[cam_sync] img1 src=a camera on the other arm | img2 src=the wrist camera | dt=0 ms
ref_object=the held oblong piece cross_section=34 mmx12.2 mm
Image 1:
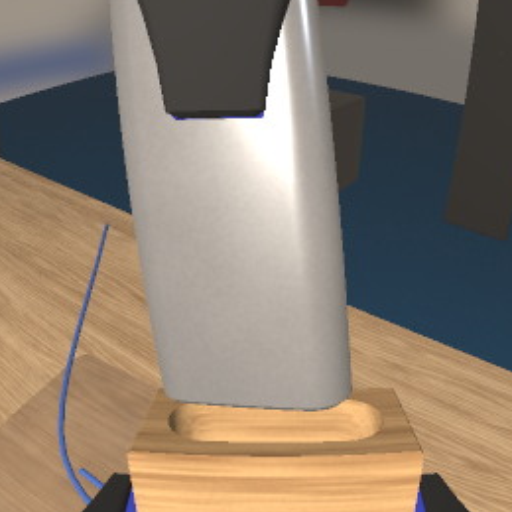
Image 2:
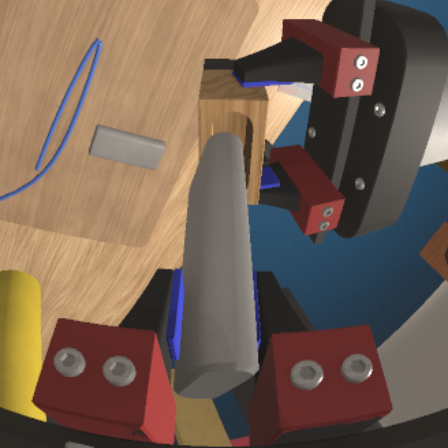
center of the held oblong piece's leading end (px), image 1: (254, 394)
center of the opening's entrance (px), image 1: (275, 419)
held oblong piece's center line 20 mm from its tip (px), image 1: (240, 284)
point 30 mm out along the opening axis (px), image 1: (275, 239)
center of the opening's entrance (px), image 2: (231, 157)
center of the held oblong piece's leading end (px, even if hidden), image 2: (214, 168)
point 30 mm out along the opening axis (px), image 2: (233, 217)
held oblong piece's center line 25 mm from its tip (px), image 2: (213, 224)
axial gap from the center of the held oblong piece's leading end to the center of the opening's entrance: 1.8 mm
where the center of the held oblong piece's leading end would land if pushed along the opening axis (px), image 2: (214, 165)
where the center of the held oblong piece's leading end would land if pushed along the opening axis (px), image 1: (255, 402)

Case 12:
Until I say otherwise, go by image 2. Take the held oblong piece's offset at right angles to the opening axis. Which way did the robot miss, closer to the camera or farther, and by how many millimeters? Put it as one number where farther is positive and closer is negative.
+3.4 mm

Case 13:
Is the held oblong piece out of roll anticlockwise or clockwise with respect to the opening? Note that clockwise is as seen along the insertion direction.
clockwise

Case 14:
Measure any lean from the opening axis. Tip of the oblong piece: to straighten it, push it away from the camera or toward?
Away

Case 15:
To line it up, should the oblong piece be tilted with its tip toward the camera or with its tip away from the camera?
Tilt it 6° with its tip away from the camera.

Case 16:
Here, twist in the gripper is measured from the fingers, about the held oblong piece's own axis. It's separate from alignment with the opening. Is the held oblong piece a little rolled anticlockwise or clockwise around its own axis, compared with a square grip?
clockwise

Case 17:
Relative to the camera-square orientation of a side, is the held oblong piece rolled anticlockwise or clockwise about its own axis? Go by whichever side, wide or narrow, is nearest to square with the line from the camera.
clockwise

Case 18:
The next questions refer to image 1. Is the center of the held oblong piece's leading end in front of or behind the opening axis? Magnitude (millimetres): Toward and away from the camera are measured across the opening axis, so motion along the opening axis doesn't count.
5.9 mm behind
